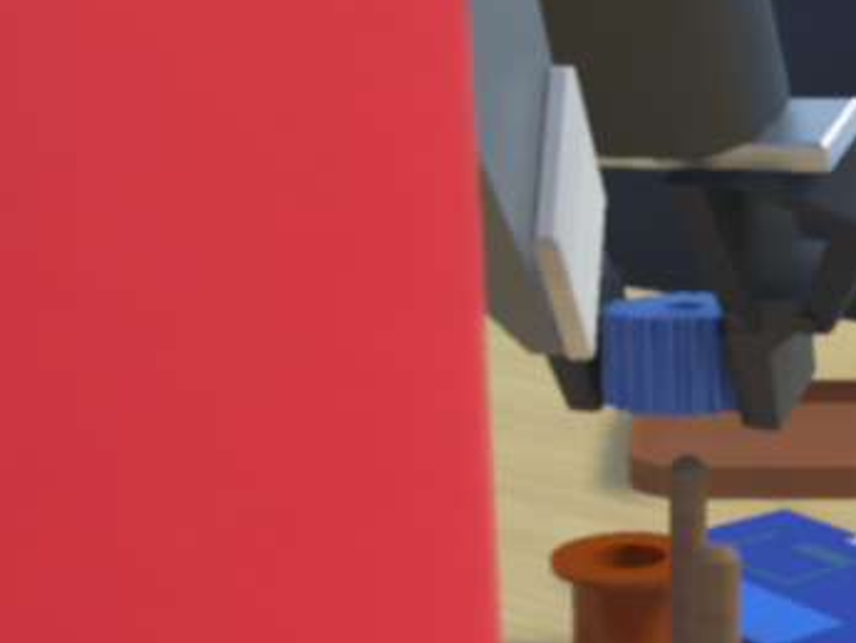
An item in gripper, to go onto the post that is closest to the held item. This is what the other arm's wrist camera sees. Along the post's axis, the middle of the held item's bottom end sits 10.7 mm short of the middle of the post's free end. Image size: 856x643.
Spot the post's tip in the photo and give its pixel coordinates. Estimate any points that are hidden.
(687, 457)

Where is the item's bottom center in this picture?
(685, 398)

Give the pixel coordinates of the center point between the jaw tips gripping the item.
(691, 390)

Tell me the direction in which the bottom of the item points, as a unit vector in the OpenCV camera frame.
[0.01, 0.96, 0.27]

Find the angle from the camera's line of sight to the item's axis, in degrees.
77 degrees

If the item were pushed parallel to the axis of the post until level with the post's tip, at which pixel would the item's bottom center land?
(685, 445)

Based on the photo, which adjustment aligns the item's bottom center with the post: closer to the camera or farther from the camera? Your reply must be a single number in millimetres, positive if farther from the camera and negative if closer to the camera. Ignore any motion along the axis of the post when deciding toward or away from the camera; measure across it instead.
-10

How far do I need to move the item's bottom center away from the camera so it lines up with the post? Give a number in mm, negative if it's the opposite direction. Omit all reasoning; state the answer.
-10

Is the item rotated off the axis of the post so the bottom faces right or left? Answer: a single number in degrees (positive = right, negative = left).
+1

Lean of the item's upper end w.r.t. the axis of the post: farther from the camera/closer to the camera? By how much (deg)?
farther, 1 degree
